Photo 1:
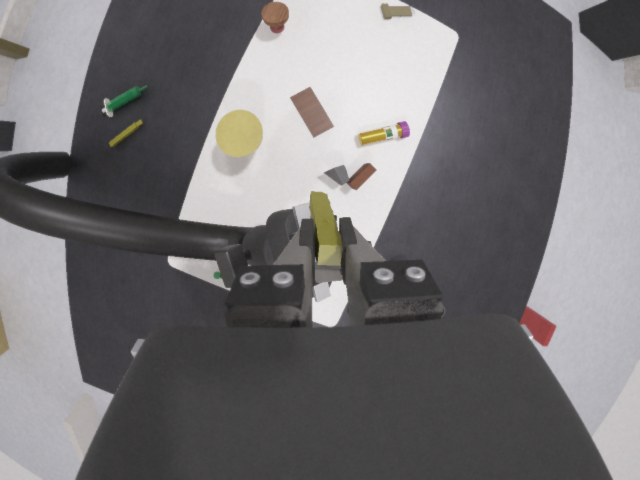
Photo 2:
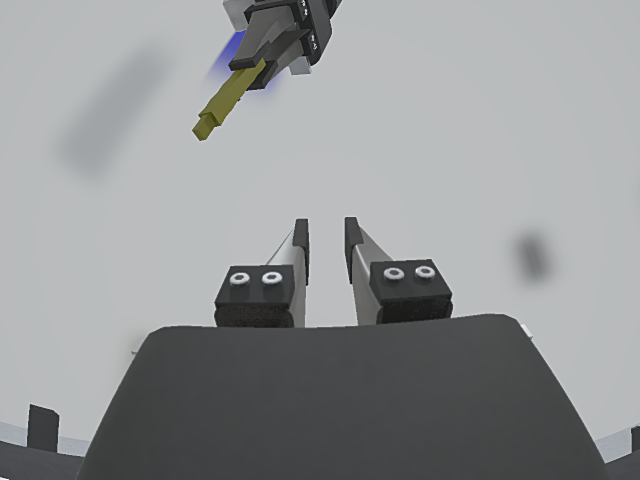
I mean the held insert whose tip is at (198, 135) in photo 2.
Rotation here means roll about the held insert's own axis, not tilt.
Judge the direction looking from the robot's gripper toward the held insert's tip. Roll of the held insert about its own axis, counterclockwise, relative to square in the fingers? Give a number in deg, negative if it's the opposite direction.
-7
